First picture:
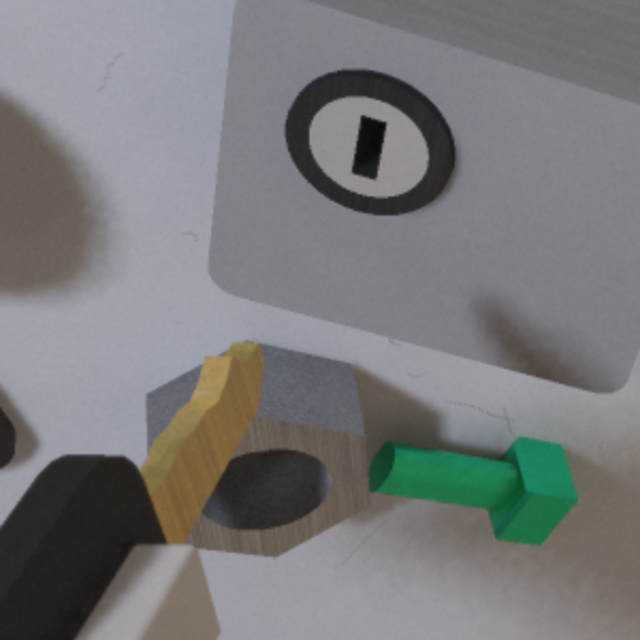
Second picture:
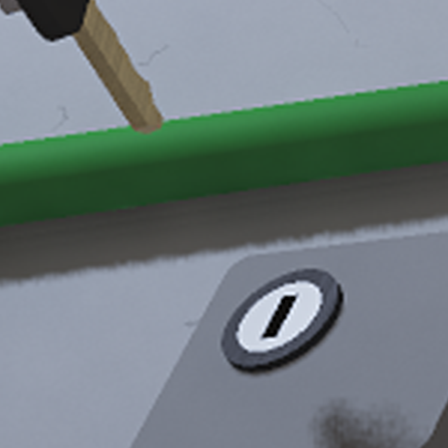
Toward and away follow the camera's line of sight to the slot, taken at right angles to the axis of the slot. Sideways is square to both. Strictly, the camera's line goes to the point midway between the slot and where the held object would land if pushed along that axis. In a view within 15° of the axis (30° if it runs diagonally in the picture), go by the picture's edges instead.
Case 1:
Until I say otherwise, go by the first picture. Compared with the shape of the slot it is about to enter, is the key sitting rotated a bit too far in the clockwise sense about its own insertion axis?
No
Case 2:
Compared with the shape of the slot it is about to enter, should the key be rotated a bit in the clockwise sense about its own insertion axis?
Yes
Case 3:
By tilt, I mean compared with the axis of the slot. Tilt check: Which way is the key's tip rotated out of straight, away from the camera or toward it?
The tip is rotated 3° away from the camera.
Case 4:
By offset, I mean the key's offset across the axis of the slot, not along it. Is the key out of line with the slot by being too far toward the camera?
Yes
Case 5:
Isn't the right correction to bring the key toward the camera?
No
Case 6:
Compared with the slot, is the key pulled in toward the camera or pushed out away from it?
Pulled in
